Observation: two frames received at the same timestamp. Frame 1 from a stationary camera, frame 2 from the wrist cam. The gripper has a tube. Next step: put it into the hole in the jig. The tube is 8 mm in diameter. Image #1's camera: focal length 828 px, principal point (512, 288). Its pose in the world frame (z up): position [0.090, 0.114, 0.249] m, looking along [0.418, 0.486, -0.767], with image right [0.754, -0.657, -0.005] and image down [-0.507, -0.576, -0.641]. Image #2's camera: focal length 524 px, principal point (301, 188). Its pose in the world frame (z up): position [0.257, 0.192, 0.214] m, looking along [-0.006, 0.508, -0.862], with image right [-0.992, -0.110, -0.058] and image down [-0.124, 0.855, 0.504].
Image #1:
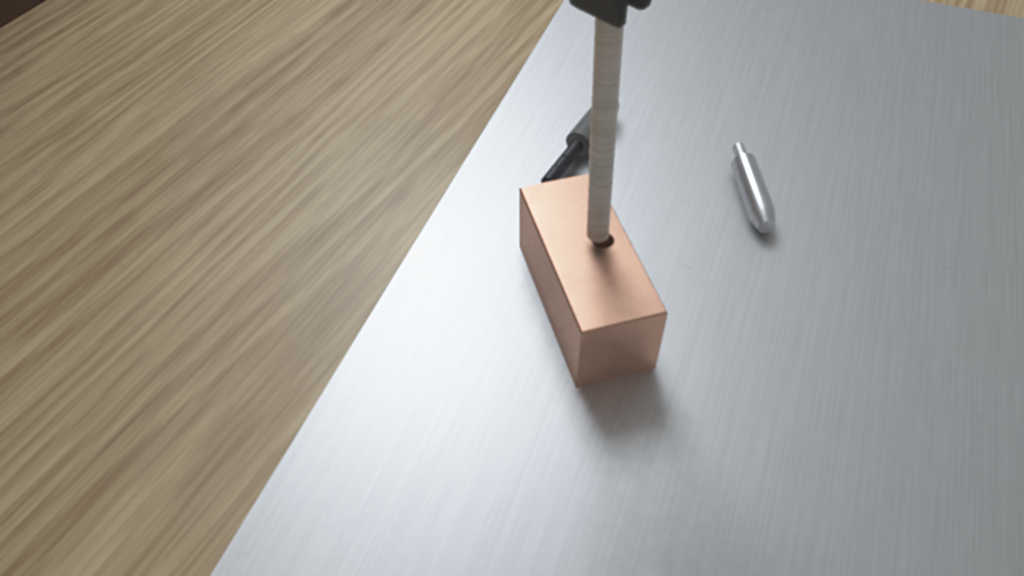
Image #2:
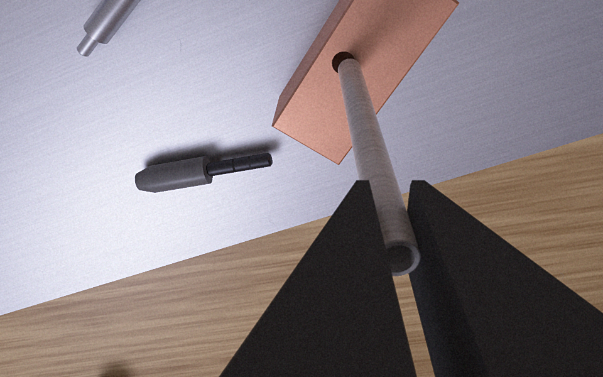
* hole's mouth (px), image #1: (603, 240)
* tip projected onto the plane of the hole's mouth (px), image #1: (596, 241)

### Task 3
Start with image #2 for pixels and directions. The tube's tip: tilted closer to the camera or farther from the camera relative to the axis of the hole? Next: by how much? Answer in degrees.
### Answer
closer, 0.4 deg
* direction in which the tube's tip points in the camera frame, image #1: [0.05, 0.61, 0.79]

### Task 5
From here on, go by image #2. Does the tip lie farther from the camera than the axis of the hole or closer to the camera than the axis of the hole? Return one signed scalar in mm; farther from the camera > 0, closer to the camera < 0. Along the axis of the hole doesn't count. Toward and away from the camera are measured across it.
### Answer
1

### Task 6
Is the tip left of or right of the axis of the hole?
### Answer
right
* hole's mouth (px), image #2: (343, 63)

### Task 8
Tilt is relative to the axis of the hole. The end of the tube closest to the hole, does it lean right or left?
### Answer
It leans left.

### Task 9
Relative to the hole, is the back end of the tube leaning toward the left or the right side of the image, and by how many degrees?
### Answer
Toward the right side, 3.3 degrees
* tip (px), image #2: (349, 70)
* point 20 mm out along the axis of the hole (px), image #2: (344, 81)
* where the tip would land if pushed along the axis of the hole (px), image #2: (349, 66)
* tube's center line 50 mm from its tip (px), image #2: (364, 129)
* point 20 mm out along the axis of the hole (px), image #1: (607, 199)
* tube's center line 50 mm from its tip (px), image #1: (603, 125)
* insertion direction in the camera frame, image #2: [0.06, -0.50, 0.86]
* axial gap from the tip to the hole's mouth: 4 mm
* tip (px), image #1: (597, 234)

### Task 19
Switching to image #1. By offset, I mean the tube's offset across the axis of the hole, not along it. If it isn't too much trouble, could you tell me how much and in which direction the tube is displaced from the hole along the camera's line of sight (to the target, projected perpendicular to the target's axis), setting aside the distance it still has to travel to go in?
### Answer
1 mm toward the camera

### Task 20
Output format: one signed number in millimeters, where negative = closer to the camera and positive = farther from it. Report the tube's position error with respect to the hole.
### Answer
-1
